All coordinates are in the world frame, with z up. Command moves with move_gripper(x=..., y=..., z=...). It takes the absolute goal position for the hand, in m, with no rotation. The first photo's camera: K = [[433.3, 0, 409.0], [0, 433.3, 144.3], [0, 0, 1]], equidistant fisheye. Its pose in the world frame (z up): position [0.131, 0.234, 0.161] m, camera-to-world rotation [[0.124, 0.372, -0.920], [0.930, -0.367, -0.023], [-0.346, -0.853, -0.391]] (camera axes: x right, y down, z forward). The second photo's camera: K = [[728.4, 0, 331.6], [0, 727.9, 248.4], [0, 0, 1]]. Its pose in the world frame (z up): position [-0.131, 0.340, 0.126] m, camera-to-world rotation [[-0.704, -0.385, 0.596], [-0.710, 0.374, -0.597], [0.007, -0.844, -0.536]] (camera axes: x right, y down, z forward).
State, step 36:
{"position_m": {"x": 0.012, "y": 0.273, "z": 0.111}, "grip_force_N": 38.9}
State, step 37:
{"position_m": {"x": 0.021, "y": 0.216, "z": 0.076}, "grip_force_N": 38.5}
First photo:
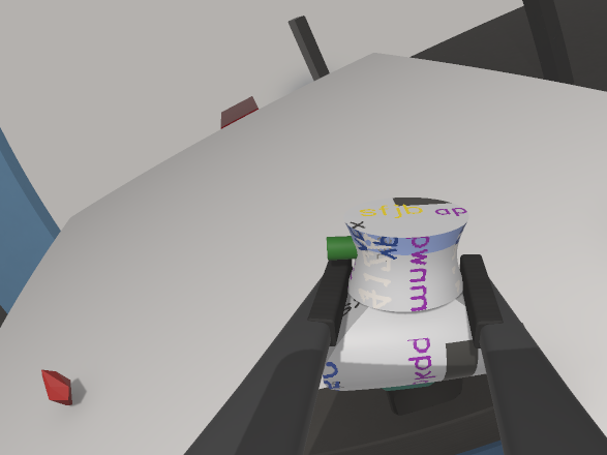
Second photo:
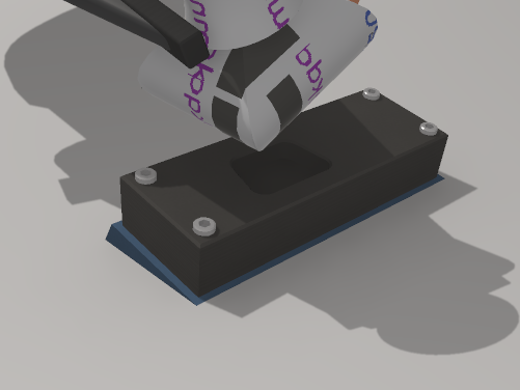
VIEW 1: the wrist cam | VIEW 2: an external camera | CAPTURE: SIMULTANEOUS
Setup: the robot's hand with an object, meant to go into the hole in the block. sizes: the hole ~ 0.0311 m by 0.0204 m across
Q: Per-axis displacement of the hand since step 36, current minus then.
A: {"x": 0.009, "y": -0.057, "z": -0.035}

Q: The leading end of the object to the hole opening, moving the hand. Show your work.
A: Now at {"x": 0.021, "y": 0.216, "z": 0.076}
Move by {"x": -0.004, "y": 0.003, "z": -0.016}
x: 0.021 - 0.004 = 0.017
y: 0.216 + 0.003 = 0.219
z: 0.076 - 0.016 = 0.060
Answer: move_gripper(x=0.017, y=0.219, z=0.060)

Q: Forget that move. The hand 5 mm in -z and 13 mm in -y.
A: move_gripper(x=0.021, y=0.203, z=0.071)
